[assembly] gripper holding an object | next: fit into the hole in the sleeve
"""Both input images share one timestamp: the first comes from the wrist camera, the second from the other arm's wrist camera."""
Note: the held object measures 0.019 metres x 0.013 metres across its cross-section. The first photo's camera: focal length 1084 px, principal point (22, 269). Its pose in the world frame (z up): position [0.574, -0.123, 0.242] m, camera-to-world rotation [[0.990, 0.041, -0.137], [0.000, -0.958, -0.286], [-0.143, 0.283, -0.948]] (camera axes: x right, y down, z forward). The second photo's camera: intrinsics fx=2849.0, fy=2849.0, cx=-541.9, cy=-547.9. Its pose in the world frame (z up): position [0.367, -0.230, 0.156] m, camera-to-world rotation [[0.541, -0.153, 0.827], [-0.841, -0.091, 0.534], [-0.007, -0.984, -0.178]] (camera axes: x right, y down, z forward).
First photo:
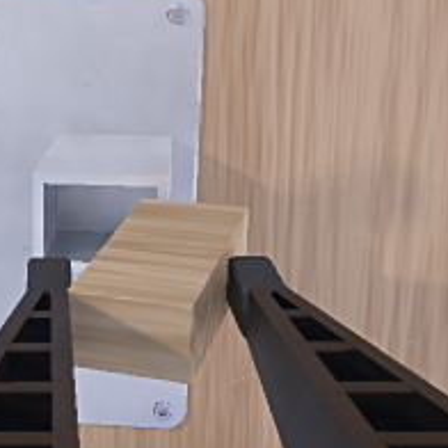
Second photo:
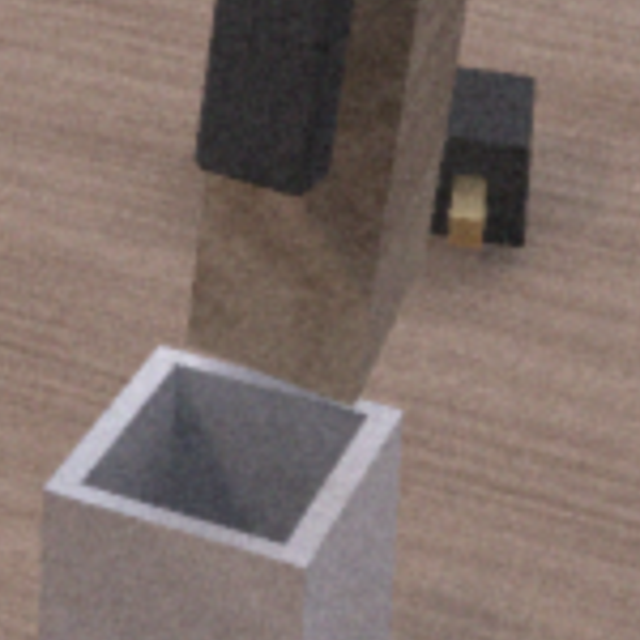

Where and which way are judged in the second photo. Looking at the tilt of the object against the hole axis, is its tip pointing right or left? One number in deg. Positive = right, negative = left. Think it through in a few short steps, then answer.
Tip at (306, 302)
10 mm back along its center line: (321, 202)
If it were straight, that would be at (312, 182)
The difference has a component of 9.2 px right
At about 13.6 px/mm, that's 9.2 / 13.6 = 0.7 mm
Its back end leans asin(0.7 / 10) = 4° that way, so its tip points left
Answer: -4
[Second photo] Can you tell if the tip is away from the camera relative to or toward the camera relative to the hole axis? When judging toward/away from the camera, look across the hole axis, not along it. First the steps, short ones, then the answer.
The second photo: tip at (306, 302), hole at (227, 448)
The first photo: tip at (194, 236), hole at (99, 224)
Let g be the gap along the axis, d the offset away from the second photo's camera, and s the offset to the right in the second photo
s ≈ 5.3 mm
In the second photo it looks 11.6 mm out along the axis: 0.88 g + 0.48 d - 0.01 s = 11.6
In the first photo it looks 16.9 mm across the axis (right is positive): 0.85 d + 0.52 s = 16.9
Solving: g = 4.2 mm, d = 16.6 mm
Answer: Away
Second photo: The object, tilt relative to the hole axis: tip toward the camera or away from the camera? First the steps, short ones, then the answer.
If it were straight, the object would be seen about 64° from end-on
It's seen about 49° from end-on
Its back end leans 64 - 49 = 15° toward the camera, so its tip points away from the camera
Answer: Away
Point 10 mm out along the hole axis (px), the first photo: (95, 238)
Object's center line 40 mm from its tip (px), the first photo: (130, 335)
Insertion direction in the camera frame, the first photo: [0.14, -0.28, 0.95]
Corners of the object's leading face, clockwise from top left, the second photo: (264, 203), (424, 259), (353, 410), (185, 346)
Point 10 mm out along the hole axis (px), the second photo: (233, 322)
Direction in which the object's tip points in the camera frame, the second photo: [0.02, 0.90, 0.44]
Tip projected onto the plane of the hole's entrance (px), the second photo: (304, 352)
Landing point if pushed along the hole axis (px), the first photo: (194, 230)
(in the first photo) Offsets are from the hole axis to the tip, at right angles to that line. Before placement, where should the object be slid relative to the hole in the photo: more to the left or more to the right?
It should be slid more to the left.
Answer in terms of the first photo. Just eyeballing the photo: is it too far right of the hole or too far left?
It's too far right.
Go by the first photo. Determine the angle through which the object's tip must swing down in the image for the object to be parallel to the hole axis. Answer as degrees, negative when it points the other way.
8
